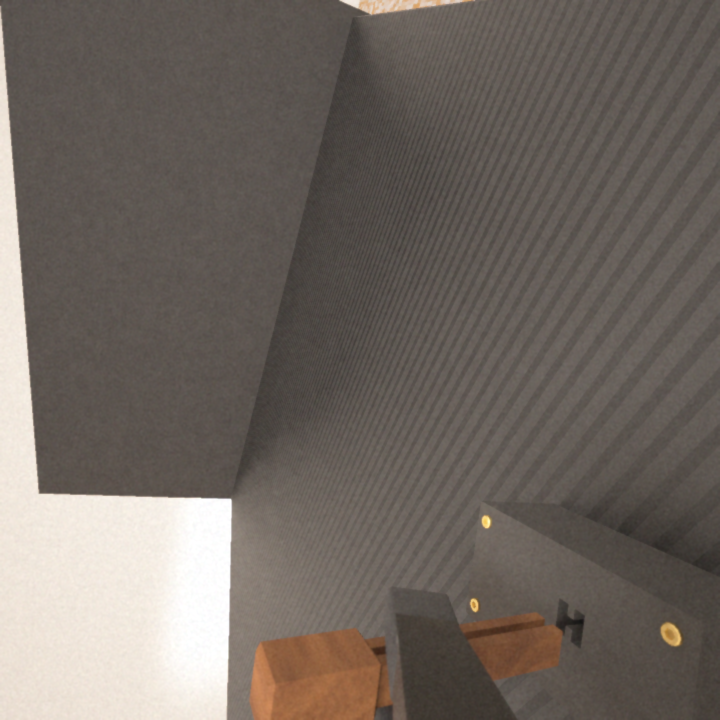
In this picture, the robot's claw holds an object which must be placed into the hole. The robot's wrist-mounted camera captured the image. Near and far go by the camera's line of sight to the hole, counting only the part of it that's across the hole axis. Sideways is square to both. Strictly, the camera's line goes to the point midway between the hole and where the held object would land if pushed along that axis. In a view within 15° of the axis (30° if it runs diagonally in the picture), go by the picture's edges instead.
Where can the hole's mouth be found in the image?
(569, 622)
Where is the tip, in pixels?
(547, 637)
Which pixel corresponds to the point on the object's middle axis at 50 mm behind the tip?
(372, 671)
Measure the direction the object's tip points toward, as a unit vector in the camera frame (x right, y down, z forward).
[0.90, 0.12, 0.42]
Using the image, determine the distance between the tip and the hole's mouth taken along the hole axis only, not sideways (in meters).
0.0106 m
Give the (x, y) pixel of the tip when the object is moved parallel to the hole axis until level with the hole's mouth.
(579, 634)
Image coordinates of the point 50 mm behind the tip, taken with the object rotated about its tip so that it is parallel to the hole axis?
(365, 655)
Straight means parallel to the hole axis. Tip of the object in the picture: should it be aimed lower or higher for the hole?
lower
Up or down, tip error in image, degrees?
Up 3°
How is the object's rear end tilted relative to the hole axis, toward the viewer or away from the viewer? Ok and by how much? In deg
toward, 3°
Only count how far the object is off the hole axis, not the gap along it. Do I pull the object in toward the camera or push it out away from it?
Push it out away from the camera, 2.2 mm.
